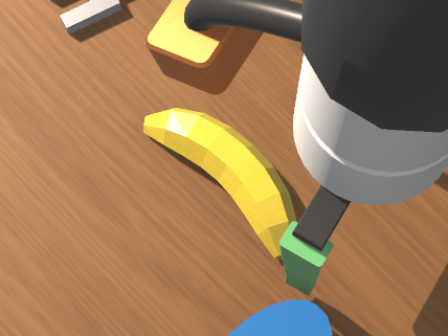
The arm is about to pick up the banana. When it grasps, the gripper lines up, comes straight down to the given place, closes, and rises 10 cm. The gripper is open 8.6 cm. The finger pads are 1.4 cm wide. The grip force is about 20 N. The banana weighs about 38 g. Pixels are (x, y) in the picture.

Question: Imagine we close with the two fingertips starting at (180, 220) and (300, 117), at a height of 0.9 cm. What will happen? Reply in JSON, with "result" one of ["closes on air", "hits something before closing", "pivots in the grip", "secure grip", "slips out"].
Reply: {"result": "secure grip"}
